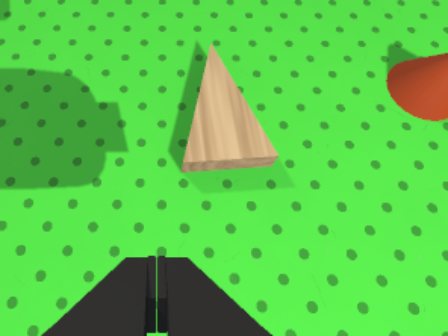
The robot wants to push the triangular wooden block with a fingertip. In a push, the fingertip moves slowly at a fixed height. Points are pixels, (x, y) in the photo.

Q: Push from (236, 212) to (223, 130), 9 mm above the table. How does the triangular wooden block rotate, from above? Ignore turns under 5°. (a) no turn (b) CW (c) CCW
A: a
